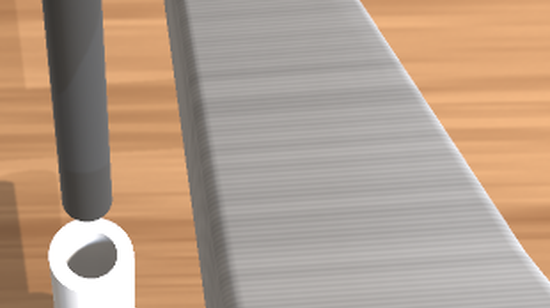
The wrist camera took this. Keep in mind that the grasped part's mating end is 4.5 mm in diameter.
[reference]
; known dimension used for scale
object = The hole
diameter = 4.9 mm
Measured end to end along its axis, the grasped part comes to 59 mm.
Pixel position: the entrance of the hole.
(91, 254)
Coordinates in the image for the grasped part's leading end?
(87, 199)
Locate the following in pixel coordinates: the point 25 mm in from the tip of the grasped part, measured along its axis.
(73, 21)
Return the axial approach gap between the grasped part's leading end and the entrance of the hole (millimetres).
10 mm
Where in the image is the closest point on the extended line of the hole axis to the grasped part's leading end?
(87, 197)
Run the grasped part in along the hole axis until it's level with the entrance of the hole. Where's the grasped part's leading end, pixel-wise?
(91, 256)
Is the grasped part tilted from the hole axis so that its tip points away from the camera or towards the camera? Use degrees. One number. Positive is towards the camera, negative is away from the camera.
0
